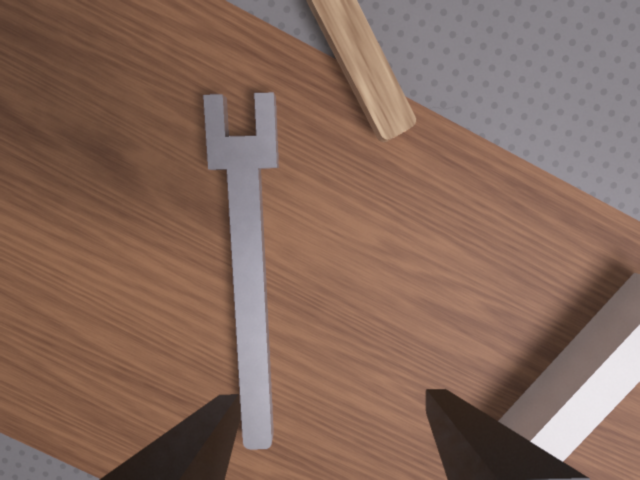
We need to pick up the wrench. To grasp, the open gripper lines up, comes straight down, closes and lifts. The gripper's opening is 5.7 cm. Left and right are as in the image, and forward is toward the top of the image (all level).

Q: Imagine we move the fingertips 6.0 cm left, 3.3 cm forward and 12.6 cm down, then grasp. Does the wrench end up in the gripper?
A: Yes
